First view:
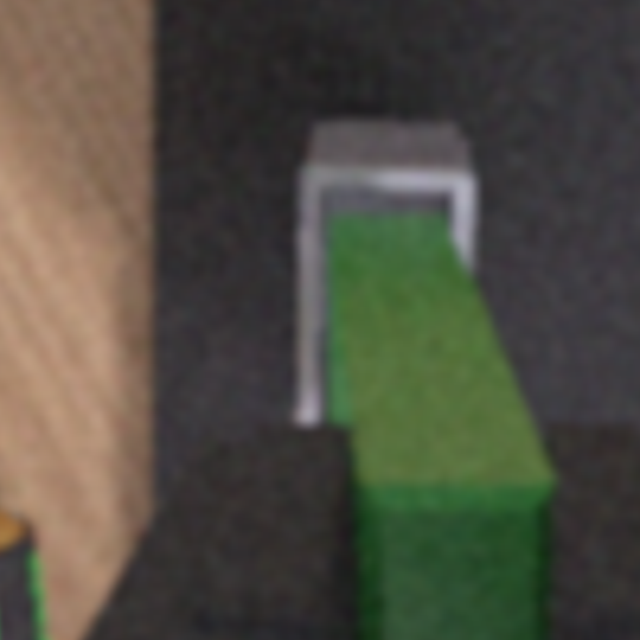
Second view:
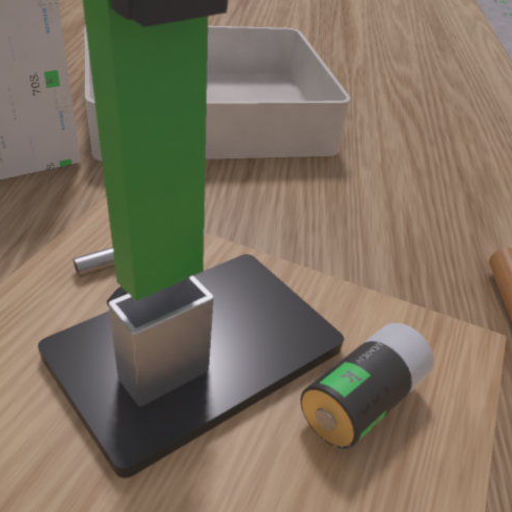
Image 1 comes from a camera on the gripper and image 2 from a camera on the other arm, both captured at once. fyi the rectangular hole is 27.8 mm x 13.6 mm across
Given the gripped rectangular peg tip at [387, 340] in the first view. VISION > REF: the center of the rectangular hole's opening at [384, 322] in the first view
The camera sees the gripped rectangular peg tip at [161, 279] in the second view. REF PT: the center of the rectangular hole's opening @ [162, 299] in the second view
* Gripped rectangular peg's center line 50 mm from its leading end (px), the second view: [153, 131]
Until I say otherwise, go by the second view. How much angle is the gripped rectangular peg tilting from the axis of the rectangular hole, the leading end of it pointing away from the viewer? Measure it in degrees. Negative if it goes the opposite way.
-2.1
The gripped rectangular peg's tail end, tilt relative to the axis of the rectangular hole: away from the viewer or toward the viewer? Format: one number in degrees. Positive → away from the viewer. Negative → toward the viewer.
2.1
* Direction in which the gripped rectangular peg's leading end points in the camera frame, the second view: [-0.07, 0.73, 0.68]
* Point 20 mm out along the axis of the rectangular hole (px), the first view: [385, 364]
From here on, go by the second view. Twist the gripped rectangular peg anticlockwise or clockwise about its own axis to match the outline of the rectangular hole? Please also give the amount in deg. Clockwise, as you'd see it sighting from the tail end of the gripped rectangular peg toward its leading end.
Clockwise, 2.0°
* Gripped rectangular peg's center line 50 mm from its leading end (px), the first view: [414, 474]
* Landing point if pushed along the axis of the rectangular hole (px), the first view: [386, 322]
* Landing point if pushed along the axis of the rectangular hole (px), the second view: [161, 299]
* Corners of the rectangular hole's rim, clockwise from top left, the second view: [114, 303], [185, 273], [207, 296], [135, 328]
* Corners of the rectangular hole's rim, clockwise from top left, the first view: [321, 185], [455, 189], [446, 454], [316, 451]
